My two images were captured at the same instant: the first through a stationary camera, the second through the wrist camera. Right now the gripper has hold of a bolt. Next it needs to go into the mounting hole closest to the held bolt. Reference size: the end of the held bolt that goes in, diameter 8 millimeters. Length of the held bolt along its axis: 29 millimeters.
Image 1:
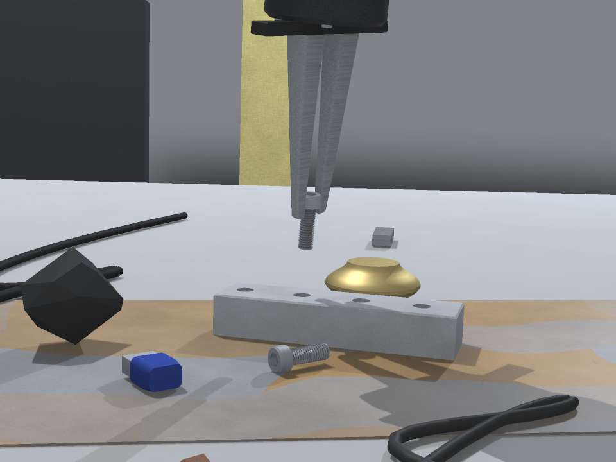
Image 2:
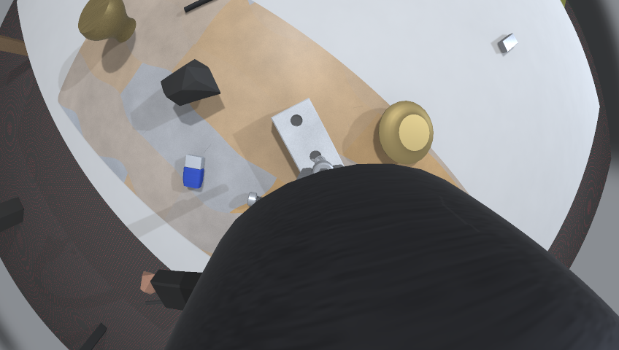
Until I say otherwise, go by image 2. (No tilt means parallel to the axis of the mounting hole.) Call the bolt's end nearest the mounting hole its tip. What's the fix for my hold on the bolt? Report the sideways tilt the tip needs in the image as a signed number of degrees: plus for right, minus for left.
-4°

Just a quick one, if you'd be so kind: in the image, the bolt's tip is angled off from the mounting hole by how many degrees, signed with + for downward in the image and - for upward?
-7°
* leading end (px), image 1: [305, 247]
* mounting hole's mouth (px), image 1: [302, 295]
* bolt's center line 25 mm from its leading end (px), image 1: [309, 201]
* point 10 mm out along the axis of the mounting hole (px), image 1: [302, 276]
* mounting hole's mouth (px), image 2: [315, 156]
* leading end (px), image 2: [320, 161]
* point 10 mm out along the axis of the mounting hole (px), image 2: [317, 157]
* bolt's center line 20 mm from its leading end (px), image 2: [322, 169]
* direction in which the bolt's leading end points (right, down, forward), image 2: [-0.02, -0.30, 0.95]
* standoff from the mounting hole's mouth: 25.1 mm
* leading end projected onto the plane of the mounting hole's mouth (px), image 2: [315, 157]
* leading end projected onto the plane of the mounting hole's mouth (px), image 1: [303, 295]

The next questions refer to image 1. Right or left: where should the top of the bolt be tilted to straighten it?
left

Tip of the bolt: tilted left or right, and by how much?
Left by 3°
